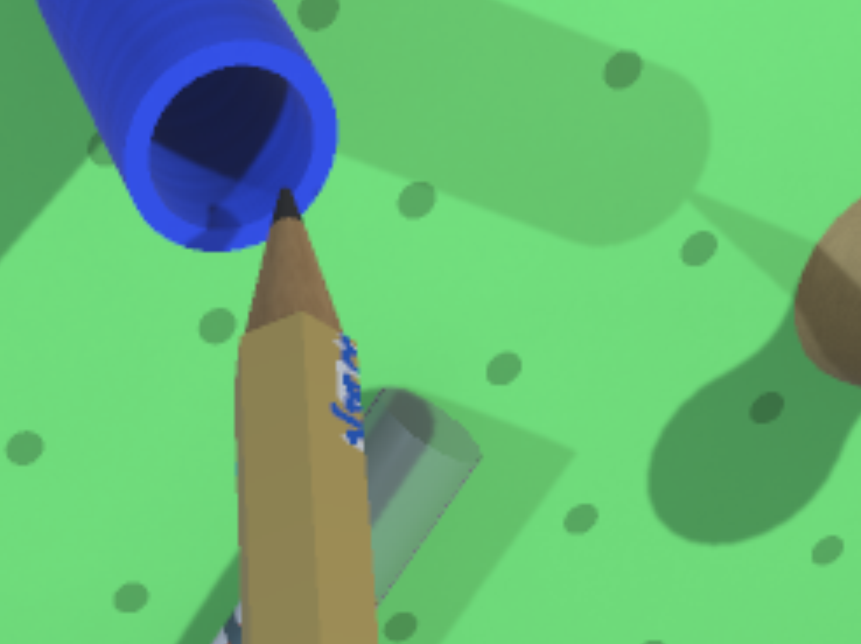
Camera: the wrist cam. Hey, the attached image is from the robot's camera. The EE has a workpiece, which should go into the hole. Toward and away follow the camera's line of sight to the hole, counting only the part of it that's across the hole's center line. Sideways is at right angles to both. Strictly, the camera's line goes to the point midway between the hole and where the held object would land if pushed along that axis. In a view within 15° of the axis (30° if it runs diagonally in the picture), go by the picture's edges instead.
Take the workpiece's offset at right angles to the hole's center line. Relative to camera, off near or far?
Far
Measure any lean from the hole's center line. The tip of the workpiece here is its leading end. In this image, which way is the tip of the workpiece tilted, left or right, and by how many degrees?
Right, 16 degrees
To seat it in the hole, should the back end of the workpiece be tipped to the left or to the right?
right
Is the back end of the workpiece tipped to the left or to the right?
left
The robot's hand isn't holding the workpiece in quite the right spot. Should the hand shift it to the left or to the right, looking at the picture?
It should shift it to the left.
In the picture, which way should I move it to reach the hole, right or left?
left
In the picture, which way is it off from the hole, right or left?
right
